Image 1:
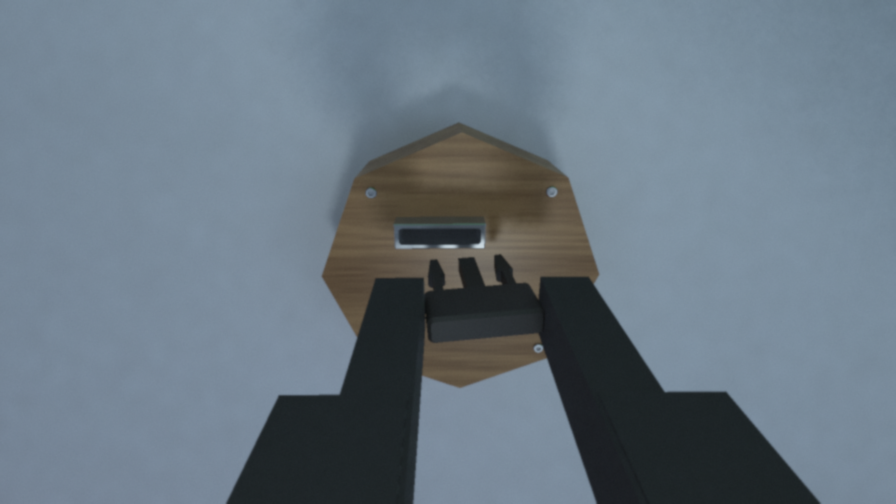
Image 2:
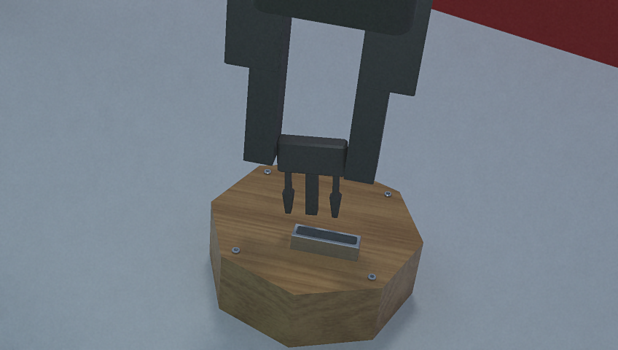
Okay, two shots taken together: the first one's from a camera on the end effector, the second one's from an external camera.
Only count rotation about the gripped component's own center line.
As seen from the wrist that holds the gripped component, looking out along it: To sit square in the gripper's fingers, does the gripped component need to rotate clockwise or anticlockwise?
Clockwise

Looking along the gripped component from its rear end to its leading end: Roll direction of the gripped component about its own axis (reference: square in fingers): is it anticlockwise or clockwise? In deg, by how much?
Anticlockwise, 2.0 degrees

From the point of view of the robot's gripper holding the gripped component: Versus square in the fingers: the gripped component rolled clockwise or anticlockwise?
Anticlockwise

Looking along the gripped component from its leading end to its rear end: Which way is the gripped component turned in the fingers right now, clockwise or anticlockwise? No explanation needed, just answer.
Clockwise

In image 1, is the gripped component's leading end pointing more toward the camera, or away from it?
Away
